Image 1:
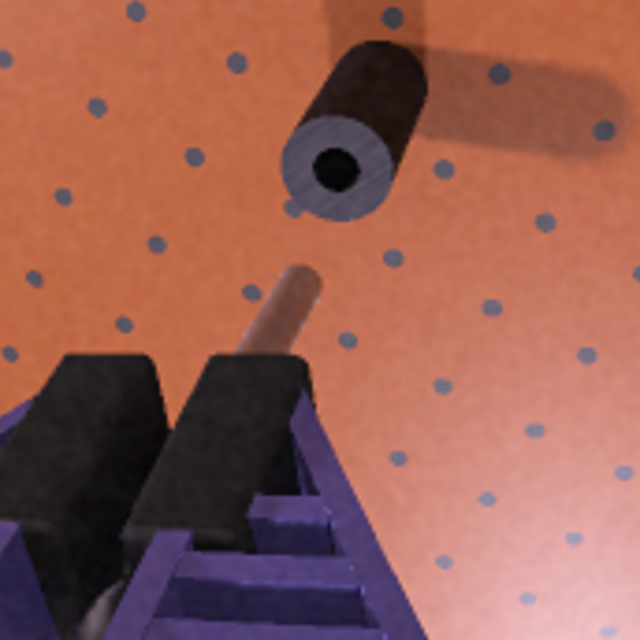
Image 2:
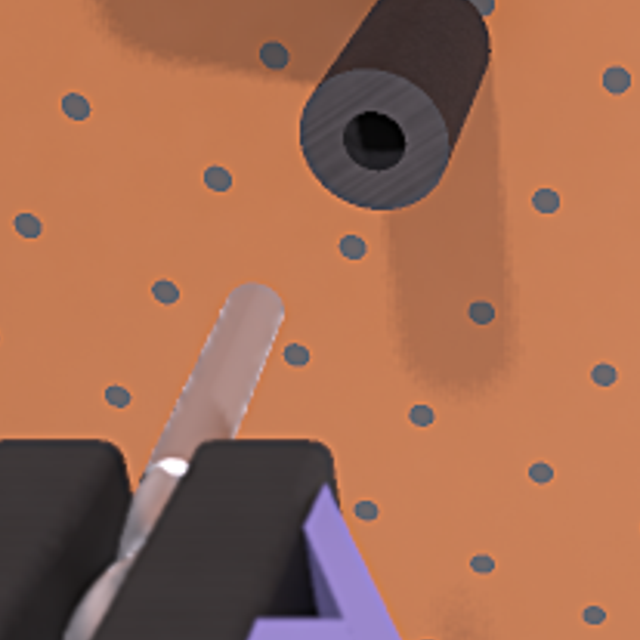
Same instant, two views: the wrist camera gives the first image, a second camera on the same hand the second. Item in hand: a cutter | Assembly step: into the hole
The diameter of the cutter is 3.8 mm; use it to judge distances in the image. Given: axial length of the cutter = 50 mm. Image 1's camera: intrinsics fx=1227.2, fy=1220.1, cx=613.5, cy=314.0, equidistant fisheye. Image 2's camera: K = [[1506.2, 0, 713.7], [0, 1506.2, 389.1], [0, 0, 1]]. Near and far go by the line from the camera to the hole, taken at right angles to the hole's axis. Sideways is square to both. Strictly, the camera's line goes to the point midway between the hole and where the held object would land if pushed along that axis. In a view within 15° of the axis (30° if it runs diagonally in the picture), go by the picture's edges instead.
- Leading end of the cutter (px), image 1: (302, 281)
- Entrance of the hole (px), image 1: (336, 169)
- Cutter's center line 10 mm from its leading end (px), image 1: (268, 341)
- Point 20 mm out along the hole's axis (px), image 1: (293, 255)
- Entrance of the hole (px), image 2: (374, 141)
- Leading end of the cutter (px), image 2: (256, 306)
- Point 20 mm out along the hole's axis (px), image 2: (319, 242)
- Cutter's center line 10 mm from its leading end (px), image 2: (224, 379)
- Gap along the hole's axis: 27.4 mm
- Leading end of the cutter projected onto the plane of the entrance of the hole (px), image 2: (343, 156)
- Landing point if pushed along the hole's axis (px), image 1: (360, 158)
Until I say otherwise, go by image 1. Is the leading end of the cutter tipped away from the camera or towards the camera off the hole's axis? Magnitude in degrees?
2° towards
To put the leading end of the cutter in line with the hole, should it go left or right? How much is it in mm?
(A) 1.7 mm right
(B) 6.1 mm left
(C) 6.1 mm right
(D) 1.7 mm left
D
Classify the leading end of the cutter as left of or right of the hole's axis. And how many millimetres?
1.7 mm right
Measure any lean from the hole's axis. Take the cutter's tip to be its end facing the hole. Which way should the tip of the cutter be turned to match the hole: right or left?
Left
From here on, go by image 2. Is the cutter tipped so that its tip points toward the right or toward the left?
Its tip points toward the left.
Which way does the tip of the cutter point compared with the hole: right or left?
Left
